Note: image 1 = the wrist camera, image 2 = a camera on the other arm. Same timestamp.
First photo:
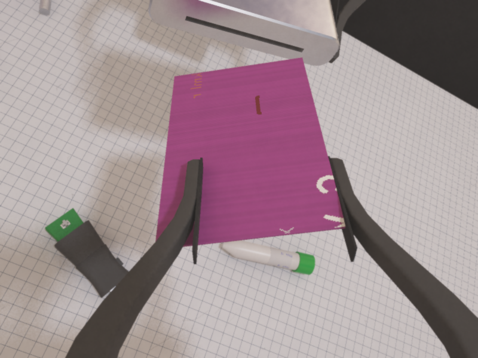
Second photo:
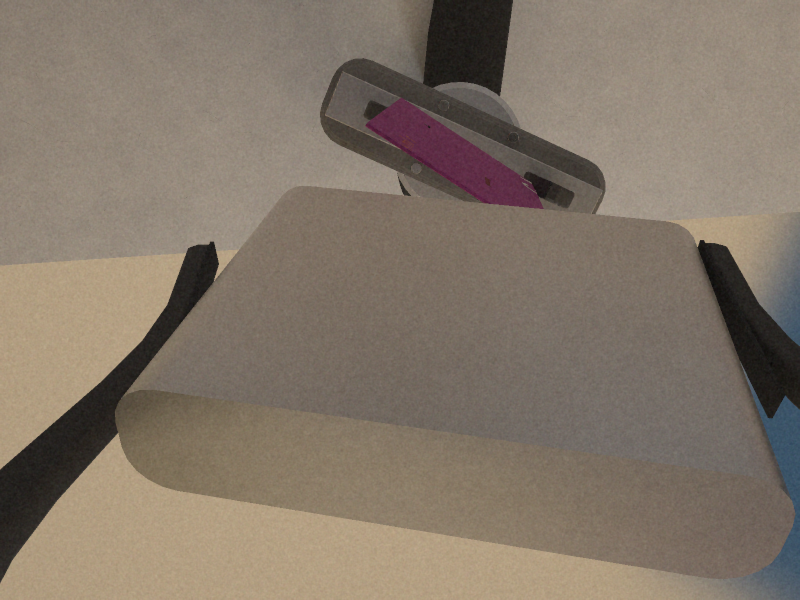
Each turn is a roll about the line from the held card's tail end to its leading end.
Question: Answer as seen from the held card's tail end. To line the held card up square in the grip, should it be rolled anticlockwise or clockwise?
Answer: Clockwise

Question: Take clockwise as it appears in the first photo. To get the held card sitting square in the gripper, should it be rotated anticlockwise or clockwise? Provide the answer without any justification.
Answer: Clockwise

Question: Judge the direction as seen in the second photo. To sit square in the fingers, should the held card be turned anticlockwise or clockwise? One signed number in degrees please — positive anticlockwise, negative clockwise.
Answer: 8.4
